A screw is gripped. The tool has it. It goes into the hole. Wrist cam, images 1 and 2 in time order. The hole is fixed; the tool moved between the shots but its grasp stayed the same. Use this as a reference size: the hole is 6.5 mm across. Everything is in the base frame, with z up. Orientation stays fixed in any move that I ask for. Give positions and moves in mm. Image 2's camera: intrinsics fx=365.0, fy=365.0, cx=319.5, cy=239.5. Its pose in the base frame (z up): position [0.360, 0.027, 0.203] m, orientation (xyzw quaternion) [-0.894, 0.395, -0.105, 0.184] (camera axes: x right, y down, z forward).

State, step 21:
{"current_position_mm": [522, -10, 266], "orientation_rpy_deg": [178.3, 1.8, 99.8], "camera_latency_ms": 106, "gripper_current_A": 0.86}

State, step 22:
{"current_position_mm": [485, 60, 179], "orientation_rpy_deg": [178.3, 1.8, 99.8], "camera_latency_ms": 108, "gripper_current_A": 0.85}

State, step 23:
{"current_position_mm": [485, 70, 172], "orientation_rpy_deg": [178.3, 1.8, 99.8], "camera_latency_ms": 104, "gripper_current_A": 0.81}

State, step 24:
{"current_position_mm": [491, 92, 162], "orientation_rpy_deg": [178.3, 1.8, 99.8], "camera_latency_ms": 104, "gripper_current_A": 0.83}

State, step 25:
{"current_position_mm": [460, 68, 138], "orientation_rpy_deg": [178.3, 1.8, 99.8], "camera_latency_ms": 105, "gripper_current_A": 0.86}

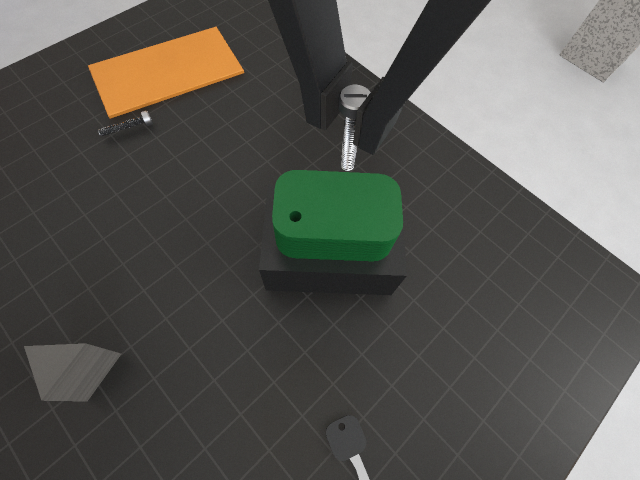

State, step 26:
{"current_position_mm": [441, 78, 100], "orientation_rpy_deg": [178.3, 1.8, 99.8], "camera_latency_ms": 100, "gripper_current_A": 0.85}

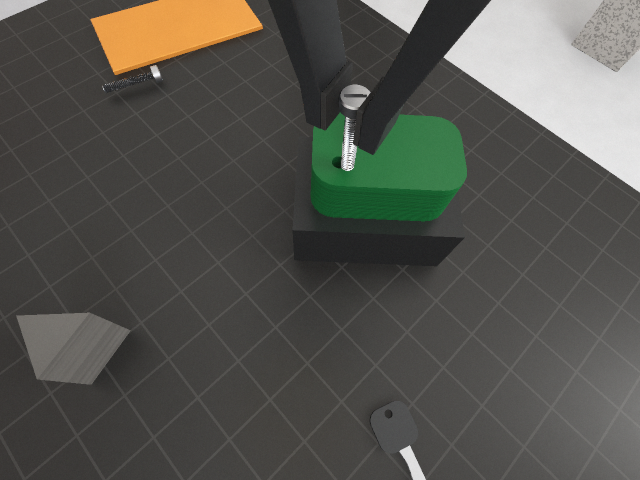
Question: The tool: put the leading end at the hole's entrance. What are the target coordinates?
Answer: [441, 82, 99]

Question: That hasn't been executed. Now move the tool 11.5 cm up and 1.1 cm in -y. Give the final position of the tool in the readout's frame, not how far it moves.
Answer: [441, 67, 215]

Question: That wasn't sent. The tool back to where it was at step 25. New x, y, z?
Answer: [460, 68, 138]
